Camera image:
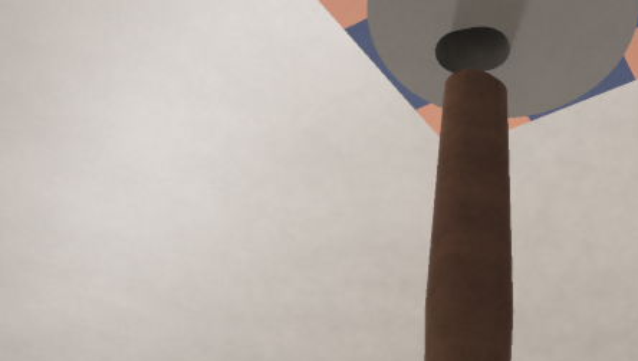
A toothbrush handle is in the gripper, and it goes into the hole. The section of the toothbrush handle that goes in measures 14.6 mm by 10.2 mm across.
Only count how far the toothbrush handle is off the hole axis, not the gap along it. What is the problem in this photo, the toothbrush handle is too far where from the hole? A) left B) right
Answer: B
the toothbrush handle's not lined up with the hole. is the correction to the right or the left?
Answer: to the left
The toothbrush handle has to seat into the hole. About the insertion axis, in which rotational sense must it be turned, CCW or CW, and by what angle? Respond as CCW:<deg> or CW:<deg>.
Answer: CCW:30.9
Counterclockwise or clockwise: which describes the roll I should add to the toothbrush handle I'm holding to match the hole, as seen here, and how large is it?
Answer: Counterclockwise, 30.9°.
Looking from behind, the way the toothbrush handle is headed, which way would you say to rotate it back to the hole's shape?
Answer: Counterclockwise.
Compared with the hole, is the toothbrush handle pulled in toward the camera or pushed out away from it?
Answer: Pushed out
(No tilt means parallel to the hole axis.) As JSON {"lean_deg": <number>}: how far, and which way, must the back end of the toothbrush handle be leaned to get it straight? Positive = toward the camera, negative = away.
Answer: {"lean_deg": -4.7}
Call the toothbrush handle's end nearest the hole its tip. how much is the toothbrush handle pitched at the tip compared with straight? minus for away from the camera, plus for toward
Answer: -4.7°
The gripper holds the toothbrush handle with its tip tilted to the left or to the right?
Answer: The tip is tilted to the right.
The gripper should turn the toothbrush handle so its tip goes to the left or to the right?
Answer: So the tip goes to the left.
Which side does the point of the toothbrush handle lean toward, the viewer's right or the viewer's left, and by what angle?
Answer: The viewer's right, 2.3°
